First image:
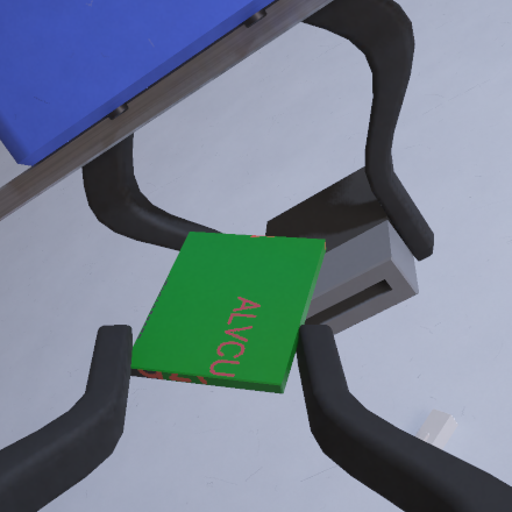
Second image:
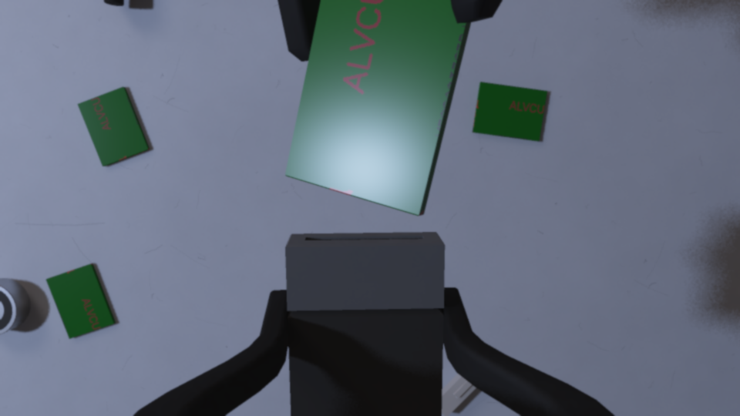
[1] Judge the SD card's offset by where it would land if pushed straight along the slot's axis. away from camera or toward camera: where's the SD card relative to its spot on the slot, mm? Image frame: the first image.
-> toward camera, 24 mm
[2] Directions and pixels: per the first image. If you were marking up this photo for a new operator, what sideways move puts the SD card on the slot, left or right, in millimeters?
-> Right, 15 mm
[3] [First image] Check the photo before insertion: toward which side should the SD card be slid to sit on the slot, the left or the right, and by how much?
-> The right, 15 mm
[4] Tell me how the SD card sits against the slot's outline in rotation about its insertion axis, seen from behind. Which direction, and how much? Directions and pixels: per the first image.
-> Clockwise, 29 degrees
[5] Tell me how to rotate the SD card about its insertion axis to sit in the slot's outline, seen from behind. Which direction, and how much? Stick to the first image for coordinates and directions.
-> Counterclockwise, 29 degrees
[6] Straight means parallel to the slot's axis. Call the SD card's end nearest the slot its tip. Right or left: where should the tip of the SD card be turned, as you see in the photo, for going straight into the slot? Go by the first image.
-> left
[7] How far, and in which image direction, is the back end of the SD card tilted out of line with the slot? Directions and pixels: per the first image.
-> 10° to the left
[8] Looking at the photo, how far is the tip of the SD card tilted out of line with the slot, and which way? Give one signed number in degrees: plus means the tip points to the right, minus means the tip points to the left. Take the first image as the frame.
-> 10°
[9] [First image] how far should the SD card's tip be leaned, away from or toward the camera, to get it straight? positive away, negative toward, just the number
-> +9°
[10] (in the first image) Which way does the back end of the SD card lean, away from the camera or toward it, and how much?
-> Away from the camera, 9 degrees.
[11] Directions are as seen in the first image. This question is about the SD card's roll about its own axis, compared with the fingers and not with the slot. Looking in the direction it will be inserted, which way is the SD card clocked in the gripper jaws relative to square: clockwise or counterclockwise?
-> Counterclockwise
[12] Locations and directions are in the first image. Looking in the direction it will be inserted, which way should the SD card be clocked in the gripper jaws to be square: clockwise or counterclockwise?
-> Clockwise
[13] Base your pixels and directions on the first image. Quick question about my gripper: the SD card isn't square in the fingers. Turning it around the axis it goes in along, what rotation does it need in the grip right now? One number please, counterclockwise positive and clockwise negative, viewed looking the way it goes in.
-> -11°
